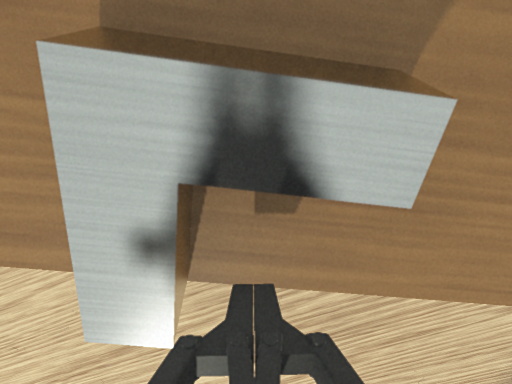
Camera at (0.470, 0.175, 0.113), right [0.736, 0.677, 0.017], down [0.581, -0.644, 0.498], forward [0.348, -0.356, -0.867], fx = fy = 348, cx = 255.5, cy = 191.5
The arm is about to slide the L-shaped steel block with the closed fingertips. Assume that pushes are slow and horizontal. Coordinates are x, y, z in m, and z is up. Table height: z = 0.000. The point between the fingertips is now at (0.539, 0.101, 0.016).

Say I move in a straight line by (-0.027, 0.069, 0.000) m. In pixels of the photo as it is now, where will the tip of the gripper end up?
(345, 121)

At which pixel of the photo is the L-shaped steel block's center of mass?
(198, 171)

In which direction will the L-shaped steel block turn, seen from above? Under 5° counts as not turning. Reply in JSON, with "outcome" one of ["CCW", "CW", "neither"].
{"outcome": "CCW"}
